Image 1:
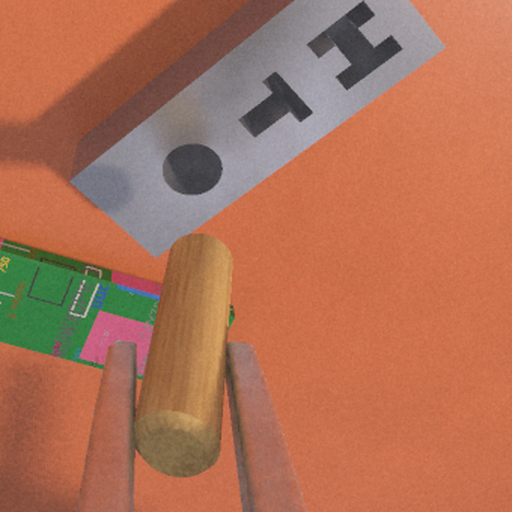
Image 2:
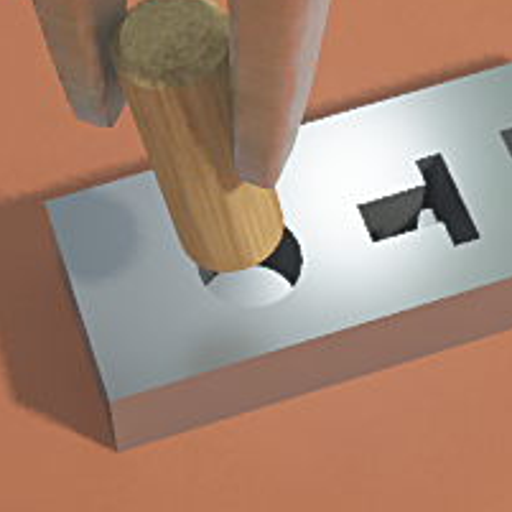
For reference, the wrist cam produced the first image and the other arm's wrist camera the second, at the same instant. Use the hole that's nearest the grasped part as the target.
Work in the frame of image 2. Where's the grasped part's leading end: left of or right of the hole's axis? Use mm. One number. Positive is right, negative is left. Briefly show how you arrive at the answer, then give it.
Tip at (232, 231), hole at (249, 259)
Gap along the axis ≈ 19.4 mm
Pushed straight in, it lands at (233, 303)
Its miss has a component of 15.9 px left
Scale that way ≈ 8.01 px/mm
Offset = 15.9 / 8.01 = 2.0 mm
Answer: -2.0
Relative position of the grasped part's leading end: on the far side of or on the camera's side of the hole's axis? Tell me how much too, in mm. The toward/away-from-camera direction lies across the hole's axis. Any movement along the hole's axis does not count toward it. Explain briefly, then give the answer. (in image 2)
Image 2: tip at (232, 231), hole at (249, 259)
Image 1: tip at (201, 254), hole at (192, 169)
Let g be the gap along the axis, d the offset away from image 2's camera, and s the offset to the right in image 2
s ≈ -2.0 mm
In image 2 it looks 3.1 mm out along the axis: 0.45 g + 0.89 d + 0.01 s = 3.1
In image 1 it looks 16.2 mm out along the axis: 0.55 g - 0.8 d - 0.23 s = 16.2
Solving: g = 19.4 mm, d = -6.3 mm
Answer: camera's side, 6.3 mm
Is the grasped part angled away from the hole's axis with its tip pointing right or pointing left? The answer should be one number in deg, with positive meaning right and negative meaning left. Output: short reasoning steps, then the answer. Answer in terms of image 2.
Tip at (232, 231)
30 mm back along its center line: (183, 82)
If it were straight, that would be at (231, 95)
The difference has a component of 47.9 px left
At about 9.77 px/mm, that's 47.9 / 9.77 = 4.9 mm
Its rear end leans asin(4.9 / 30) = 9° that way, so its tip points right
Answer: 9
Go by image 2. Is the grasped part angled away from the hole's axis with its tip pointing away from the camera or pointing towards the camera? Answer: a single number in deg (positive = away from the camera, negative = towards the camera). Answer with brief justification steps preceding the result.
Tip at (232, 231)
30 mm back along its center line: (183, 82)
If it were straight, that would be at (231, 95)
The difference has a component of 15.7 px away from the camera
At about 8.3 px/mm, that's 15.7 / 8.3 = 1.9 mm
Its rear end leans asin(1.9 / 30) = 4° that way, so its tip points towards the camera
Answer: -4
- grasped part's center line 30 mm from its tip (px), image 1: (182, 393)
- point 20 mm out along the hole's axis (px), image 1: (199, 229)
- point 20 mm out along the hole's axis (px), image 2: (249, 182)
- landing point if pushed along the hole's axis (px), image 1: (194, 194)
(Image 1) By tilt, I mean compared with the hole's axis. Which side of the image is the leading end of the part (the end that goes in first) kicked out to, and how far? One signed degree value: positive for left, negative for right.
-10°
